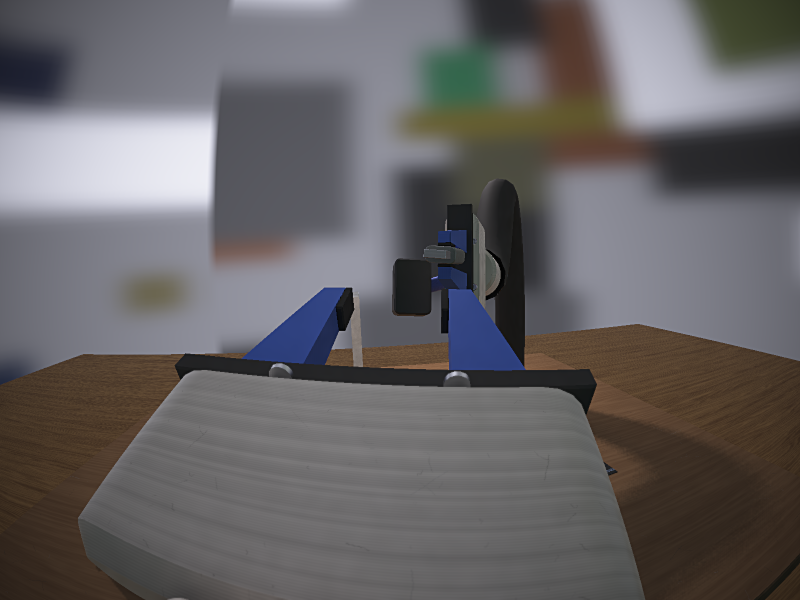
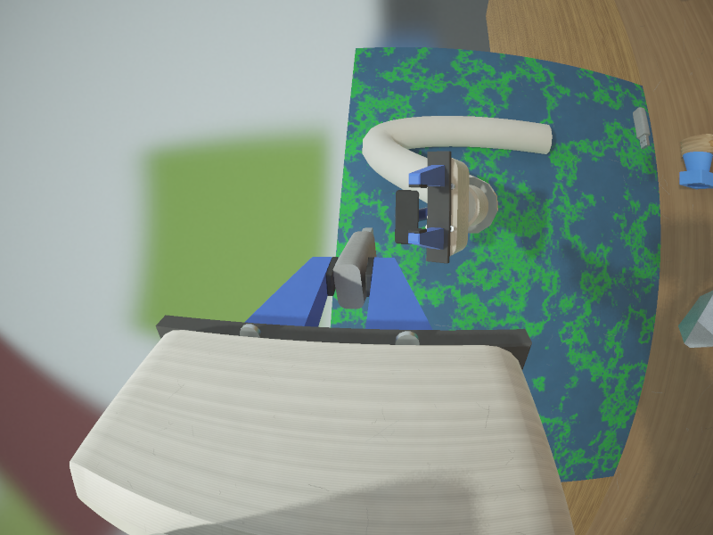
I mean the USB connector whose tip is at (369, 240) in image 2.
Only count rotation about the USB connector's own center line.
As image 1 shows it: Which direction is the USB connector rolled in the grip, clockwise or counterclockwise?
Clockwise
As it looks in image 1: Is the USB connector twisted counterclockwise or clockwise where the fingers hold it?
Clockwise
